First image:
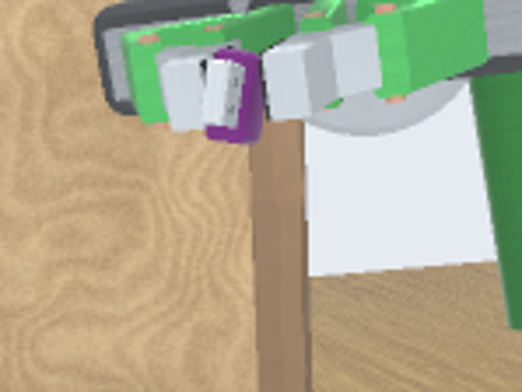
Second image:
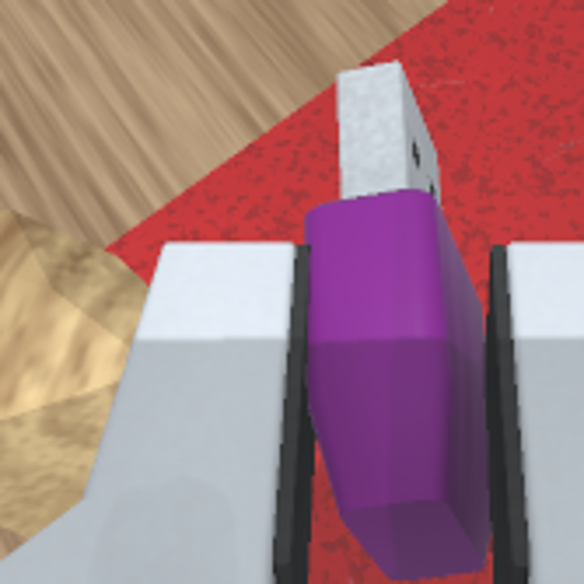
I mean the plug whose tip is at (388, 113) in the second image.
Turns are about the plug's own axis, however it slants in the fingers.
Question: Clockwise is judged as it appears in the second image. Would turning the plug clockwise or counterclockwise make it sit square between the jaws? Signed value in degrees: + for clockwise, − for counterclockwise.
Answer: +14

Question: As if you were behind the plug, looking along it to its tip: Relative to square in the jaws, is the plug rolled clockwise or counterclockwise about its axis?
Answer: Counterclockwise

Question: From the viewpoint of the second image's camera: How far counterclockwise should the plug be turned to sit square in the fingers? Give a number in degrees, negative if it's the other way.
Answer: -14
